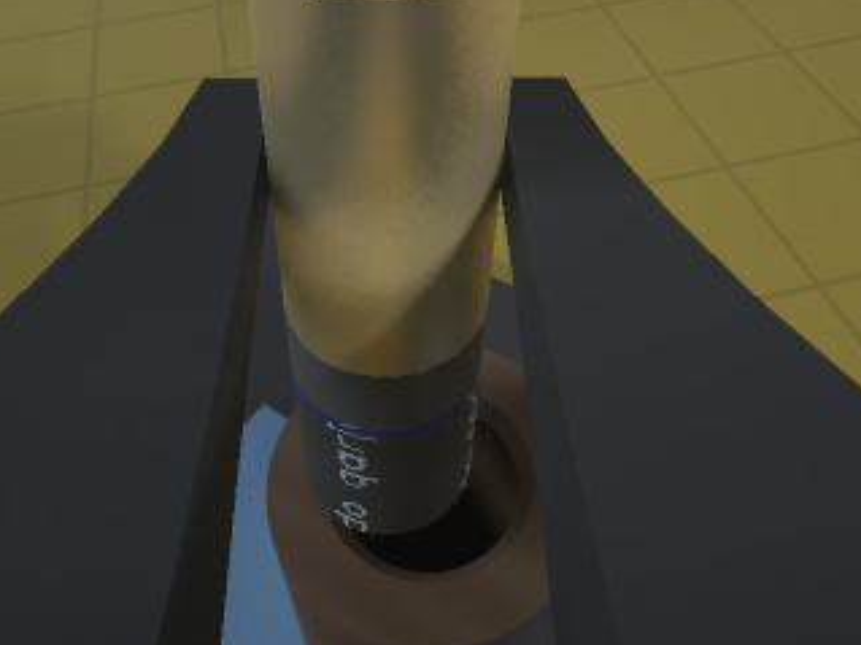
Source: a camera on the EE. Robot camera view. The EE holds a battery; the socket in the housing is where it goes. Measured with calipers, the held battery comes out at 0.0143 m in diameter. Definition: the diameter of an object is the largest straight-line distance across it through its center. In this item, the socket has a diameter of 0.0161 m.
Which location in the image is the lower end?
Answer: [387, 453]
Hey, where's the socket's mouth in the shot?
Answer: [428, 474]
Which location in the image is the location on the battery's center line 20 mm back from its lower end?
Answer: [386, 302]
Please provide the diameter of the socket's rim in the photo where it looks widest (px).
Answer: 180
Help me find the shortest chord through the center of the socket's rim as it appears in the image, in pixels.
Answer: 169
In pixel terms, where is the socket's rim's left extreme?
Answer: [338, 484]
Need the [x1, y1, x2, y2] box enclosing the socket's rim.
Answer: [338, 395, 518, 565]
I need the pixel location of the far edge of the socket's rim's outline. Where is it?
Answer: [418, 396]
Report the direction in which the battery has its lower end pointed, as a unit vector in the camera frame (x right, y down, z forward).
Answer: [-0.01, 0.77, 0.63]
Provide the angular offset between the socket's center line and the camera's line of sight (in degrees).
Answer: 29
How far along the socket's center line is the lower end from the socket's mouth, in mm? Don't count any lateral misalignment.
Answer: 5.3 mm
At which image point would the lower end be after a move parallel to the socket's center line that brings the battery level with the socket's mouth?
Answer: [391, 485]
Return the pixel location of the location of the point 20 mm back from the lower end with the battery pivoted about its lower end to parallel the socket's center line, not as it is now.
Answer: [367, 302]
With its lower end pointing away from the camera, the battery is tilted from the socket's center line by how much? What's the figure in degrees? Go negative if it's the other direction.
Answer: 0
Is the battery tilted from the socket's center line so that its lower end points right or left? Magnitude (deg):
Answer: 4 degrees left
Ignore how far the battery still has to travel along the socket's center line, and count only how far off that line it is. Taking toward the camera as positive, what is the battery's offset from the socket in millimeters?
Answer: 0.6 mm
